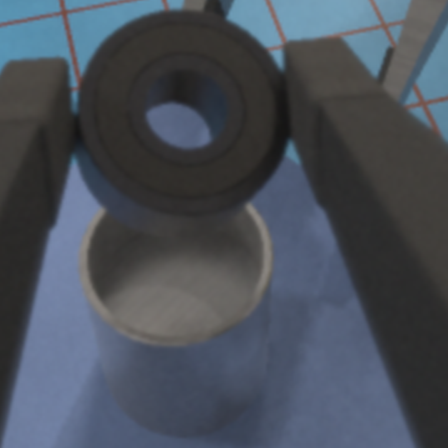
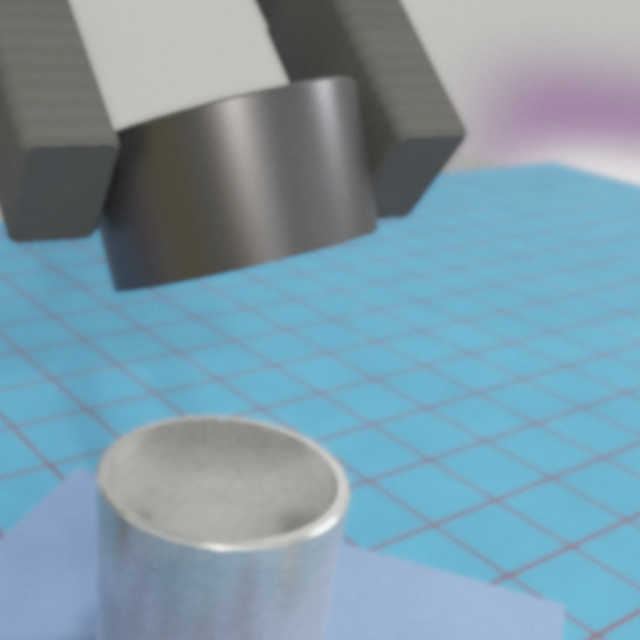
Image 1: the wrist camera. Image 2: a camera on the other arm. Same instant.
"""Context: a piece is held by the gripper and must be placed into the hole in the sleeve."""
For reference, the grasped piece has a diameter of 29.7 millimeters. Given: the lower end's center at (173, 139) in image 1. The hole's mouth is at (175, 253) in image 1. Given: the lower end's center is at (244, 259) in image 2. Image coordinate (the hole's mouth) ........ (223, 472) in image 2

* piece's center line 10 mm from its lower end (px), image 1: (182, 118)
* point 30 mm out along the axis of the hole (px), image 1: (165, 151)
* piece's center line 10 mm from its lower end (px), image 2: (224, 164)
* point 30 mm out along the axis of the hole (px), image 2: (243, 246)
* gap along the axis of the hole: 29 mm
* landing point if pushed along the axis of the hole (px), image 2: (223, 484)
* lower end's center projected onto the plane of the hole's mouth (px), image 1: (181, 239)

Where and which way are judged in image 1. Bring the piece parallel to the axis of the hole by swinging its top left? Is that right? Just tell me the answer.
yes

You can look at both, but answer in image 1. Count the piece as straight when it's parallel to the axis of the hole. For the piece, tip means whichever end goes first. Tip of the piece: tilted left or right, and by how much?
Left by 8°

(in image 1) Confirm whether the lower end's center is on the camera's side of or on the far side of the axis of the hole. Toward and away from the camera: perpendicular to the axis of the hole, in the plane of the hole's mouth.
far side

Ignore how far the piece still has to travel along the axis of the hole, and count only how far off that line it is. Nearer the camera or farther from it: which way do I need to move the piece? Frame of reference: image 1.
Nearer the camera.

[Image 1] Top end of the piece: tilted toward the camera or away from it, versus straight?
Toward

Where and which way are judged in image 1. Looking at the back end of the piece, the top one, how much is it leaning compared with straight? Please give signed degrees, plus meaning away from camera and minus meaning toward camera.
-20°

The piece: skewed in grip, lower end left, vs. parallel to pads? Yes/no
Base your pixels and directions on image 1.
yes
